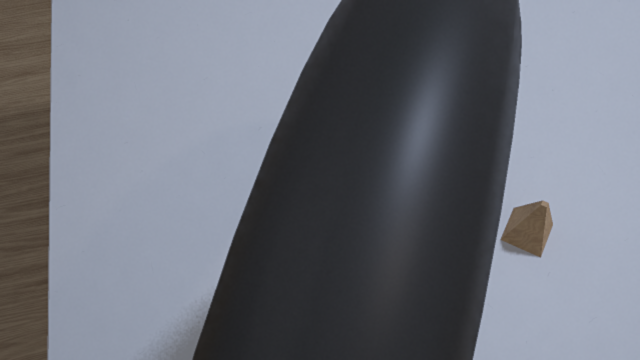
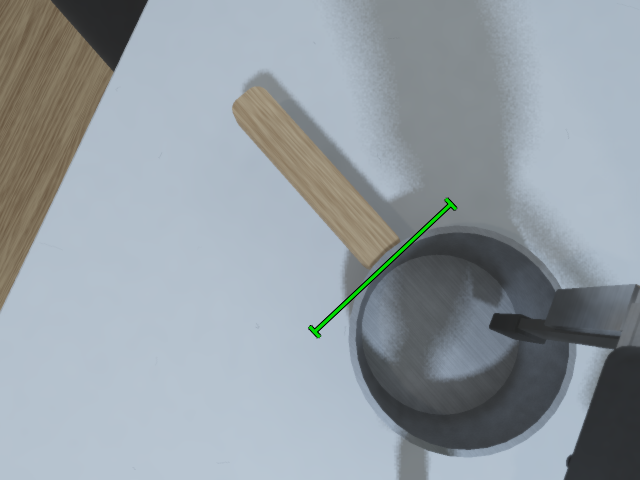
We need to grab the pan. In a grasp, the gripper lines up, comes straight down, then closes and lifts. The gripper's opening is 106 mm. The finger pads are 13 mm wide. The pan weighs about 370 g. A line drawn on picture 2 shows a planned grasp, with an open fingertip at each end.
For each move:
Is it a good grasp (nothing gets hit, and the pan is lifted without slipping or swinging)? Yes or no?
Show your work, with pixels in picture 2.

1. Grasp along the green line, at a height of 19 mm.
Open fingertips: (314, 331) and (450, 204)
Way in: clear.
The fingers overlap it by 30 mm from their tips.
Width at the pads: 69 mm
Once gripped, the pads press on it head-on.
Weight: about 370 g
Center of mass: (435, 321), 41 mm horizontally from the middle of where it's gripped
The pads can hold that.
Answer: Yes
